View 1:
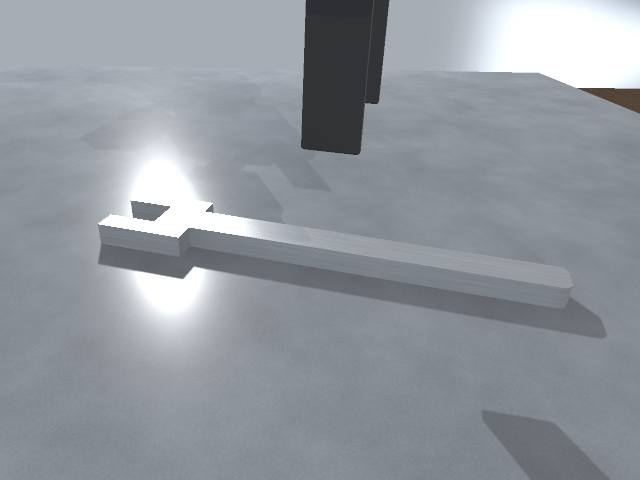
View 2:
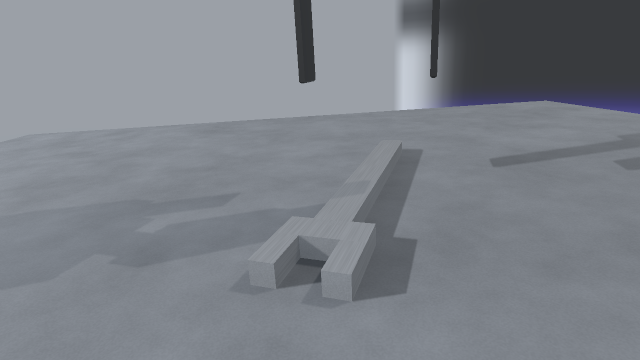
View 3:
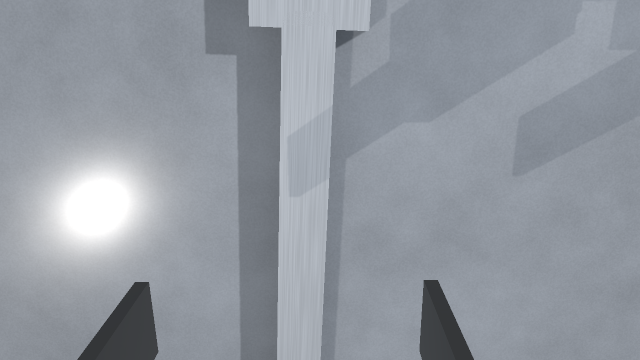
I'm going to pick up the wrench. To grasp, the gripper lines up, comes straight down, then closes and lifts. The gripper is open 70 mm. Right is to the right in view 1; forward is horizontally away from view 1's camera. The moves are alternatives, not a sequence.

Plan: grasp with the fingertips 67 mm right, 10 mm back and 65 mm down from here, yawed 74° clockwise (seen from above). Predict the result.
A finger hits the wrench on the way in.

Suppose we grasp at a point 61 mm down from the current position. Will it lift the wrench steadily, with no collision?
Yes.

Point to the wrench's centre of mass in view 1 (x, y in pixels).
(307, 246)

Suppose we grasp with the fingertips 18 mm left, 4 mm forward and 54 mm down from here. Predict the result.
The fingers miss it, and close on air.

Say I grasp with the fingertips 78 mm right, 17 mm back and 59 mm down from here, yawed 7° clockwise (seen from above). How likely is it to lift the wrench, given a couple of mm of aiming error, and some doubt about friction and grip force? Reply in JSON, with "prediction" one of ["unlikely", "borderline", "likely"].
{"prediction": "borderline"}

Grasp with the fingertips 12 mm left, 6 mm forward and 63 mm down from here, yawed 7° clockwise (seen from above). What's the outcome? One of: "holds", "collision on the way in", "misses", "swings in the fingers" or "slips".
holds
